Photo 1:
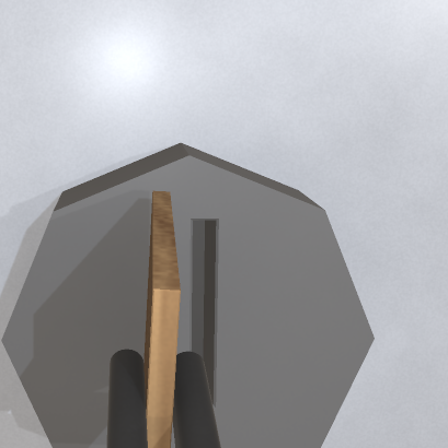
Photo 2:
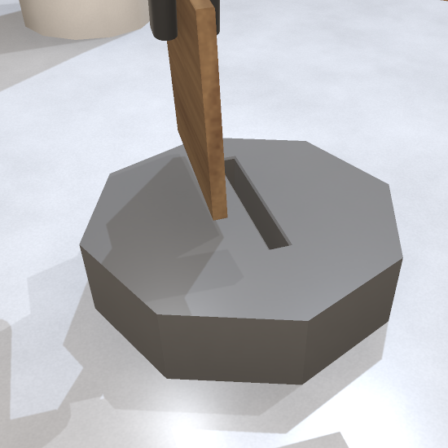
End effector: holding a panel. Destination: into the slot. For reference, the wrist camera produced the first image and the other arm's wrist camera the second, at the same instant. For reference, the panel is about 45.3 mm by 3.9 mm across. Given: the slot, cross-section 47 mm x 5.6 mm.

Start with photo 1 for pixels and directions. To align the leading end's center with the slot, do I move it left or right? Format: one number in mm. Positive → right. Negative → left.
9.3

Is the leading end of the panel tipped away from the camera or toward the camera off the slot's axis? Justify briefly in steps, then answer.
If it were straight, the panel would be seen about 21° from end-on
It's seen about 24° from end-on
Its back end leans 24 - 21 = 3° away from the camera, so its leading end points toward the camera
Answer: toward

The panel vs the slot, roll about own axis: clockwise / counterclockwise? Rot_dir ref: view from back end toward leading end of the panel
clockwise

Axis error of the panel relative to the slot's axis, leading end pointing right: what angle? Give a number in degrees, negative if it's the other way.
3

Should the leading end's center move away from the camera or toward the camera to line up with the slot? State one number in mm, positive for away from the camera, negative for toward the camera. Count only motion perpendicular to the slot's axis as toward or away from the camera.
12.0
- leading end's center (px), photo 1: (156, 285)
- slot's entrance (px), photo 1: (203, 315)
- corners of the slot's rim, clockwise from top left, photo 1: (192, 221), (216, 220), (213, 406), (191, 406)
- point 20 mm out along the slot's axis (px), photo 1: (215, 354)
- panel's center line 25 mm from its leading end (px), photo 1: (157, 339)
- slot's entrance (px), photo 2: (250, 198)
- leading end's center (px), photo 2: (200, 171)
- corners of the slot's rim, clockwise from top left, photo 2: (217, 159), (234, 157), (289, 244), (269, 248)
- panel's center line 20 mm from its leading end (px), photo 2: (194, 106)
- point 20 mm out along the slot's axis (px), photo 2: (250, 133)
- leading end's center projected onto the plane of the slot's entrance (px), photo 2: (201, 187)
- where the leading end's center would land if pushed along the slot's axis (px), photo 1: (155, 277)

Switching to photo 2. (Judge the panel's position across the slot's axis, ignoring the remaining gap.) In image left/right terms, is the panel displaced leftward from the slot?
Yes

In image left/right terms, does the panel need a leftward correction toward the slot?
No

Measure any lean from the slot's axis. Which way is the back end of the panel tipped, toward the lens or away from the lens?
Toward the lens

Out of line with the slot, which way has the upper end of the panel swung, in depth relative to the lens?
Toward the lens

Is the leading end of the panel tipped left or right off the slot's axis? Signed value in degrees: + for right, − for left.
1
